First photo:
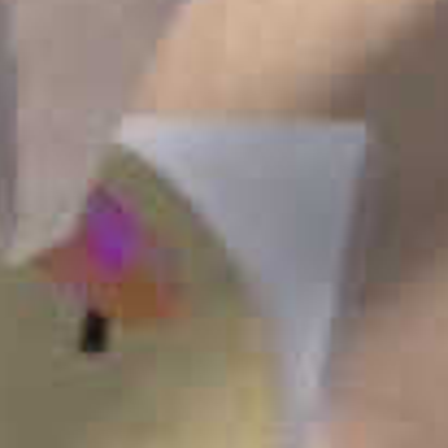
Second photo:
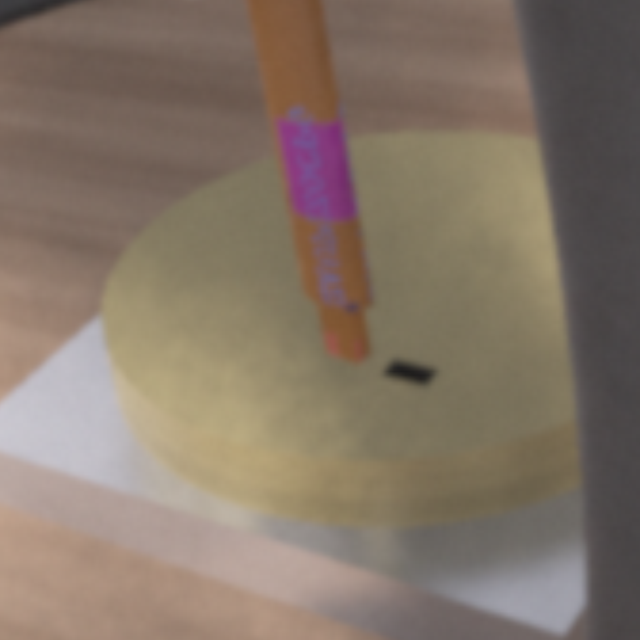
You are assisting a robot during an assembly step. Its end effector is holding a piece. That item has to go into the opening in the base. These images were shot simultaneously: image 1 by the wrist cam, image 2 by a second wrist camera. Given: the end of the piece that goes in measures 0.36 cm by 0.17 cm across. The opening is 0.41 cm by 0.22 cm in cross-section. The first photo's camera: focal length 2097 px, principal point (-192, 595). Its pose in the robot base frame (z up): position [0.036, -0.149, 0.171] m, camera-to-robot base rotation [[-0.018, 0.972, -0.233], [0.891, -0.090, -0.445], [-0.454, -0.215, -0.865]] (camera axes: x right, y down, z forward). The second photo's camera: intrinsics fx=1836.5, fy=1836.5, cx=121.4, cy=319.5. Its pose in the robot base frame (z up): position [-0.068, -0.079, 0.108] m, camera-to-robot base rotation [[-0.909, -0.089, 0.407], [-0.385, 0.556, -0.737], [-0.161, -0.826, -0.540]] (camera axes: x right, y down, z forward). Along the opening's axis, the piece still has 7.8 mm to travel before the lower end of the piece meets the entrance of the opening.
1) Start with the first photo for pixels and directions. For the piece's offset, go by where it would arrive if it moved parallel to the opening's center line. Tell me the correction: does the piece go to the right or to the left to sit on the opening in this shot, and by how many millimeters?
To the left, 8.7 millimeters

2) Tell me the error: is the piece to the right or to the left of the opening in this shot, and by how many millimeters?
To the right, 8.7 millimeters

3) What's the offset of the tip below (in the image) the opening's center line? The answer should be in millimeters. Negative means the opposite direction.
2.2

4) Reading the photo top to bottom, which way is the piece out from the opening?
Toward the bottom

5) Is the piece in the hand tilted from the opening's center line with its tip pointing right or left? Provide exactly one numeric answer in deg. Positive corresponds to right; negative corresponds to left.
1.9

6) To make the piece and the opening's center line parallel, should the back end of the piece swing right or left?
Right

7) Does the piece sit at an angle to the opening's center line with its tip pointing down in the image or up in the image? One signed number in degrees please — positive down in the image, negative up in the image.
-4.2
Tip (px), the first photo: (169, 304)
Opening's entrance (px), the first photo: (95, 328)
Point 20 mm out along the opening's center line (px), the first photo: (6, 241)
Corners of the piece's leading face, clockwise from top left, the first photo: (169, 279), (188, 285), (170, 328), (151, 322)
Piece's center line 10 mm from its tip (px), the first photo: (124, 268)
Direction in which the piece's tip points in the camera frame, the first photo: [0.48, 0.14, 0.86]
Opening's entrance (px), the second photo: (409, 372)
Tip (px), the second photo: (349, 353)
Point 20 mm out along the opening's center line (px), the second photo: (391, 171)
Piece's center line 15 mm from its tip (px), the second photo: (319, 191)
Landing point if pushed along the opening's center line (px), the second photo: (357, 430)
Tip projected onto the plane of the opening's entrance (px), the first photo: (199, 336)

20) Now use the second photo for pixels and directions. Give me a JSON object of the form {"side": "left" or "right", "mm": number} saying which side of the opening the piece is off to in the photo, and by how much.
{"side": "left", "mm": 4.9}
